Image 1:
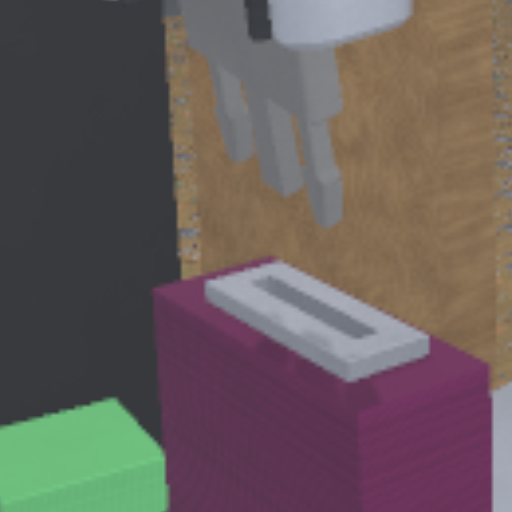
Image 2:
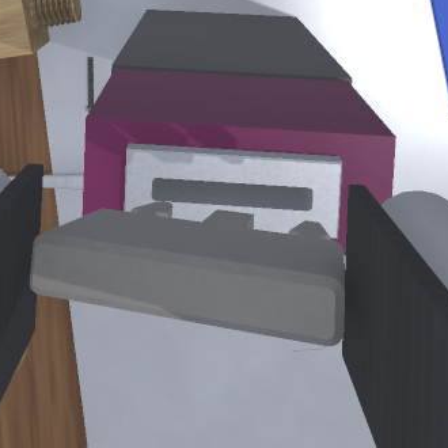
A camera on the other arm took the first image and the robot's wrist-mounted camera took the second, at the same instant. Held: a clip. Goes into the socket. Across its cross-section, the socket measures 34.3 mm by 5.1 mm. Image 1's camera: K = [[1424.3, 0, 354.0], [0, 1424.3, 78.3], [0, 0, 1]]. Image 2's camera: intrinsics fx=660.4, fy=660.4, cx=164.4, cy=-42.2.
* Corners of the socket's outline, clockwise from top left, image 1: [247, 282], [271, 275], [380, 331], [355, 339]
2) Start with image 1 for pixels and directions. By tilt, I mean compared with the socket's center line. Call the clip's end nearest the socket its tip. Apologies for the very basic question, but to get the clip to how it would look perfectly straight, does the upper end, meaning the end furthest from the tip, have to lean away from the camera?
Yes
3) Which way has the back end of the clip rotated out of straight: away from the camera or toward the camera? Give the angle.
Toward the camera, 19°
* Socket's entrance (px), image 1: [310, 305]
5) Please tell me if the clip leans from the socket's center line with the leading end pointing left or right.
Right
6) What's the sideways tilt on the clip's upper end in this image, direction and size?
Left, 6°
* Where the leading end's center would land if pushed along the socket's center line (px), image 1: [290, 313]
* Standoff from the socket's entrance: 23.3 mm
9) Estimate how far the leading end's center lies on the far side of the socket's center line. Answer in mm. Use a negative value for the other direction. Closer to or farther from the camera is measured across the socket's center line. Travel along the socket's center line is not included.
-3.0
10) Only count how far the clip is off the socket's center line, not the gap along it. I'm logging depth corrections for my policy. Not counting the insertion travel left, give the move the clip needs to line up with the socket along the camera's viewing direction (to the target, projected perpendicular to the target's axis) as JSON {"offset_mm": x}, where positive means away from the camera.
{"offset_mm": 3.0}
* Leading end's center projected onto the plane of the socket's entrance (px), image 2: [230, 172]
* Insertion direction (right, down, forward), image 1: [0.04, 0.97, 0.23]
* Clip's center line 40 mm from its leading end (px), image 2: [184, 277]
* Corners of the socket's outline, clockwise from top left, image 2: [152, 177], [313, 188], [312, 211], [151, 200]
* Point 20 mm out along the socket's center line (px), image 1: [305, 198]
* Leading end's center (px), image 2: [235, 223]
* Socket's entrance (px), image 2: [231, 194]
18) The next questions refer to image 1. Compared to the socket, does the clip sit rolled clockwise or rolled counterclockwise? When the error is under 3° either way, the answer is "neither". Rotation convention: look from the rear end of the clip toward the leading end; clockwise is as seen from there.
neither
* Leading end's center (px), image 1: [283, 186]
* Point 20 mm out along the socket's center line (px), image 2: [235, 240]
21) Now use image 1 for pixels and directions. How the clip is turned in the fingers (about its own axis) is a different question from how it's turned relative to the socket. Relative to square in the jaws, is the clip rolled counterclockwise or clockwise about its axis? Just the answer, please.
Clockwise
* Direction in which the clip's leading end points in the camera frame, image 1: [0.13, 0.84, 0.53]
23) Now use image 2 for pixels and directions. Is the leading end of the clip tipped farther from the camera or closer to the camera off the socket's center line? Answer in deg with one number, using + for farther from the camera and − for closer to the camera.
17
